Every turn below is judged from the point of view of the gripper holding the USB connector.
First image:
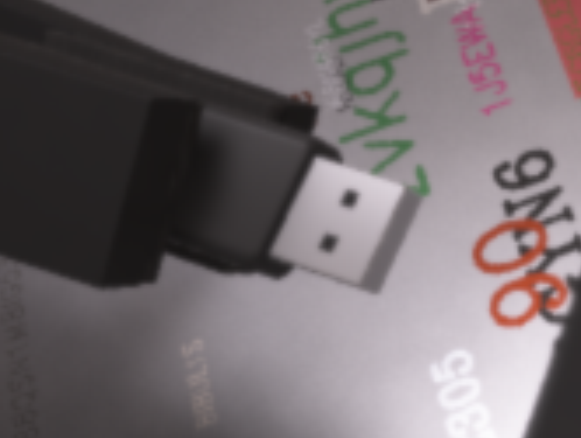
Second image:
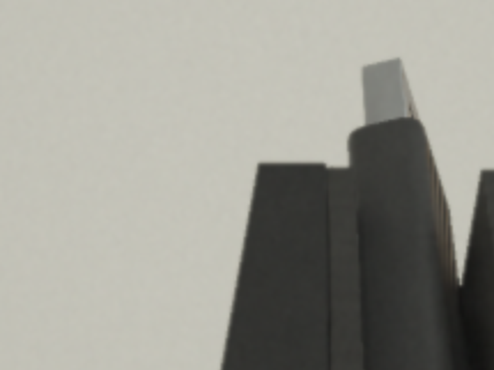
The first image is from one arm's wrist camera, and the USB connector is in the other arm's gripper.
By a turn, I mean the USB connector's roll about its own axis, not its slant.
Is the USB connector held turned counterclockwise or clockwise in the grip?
counterclockwise
